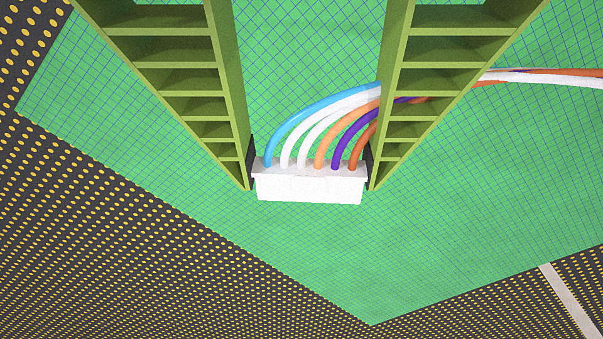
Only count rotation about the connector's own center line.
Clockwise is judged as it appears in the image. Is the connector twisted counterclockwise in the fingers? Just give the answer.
no
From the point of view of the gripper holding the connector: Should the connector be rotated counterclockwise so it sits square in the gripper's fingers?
yes
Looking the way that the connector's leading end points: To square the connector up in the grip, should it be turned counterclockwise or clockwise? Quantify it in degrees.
3 deg counterclockwise
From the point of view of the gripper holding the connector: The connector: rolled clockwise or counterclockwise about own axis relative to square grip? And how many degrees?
3 deg clockwise
